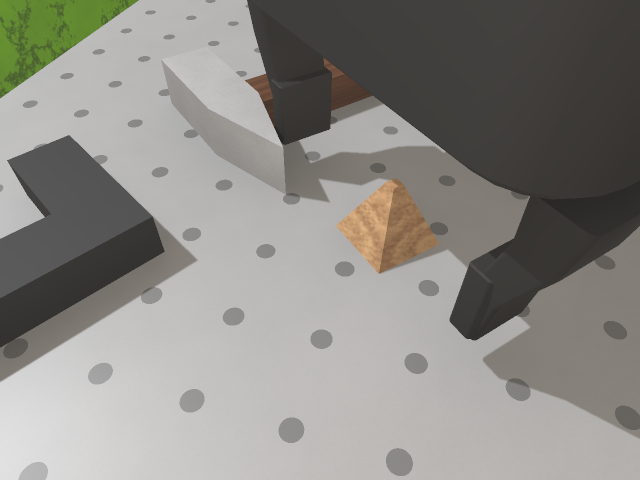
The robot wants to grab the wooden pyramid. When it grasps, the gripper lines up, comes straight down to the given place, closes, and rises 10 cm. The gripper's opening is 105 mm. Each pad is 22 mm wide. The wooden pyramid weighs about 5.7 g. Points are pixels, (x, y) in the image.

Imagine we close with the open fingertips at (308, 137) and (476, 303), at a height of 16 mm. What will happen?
It's held firmly, and lifts cleanly.
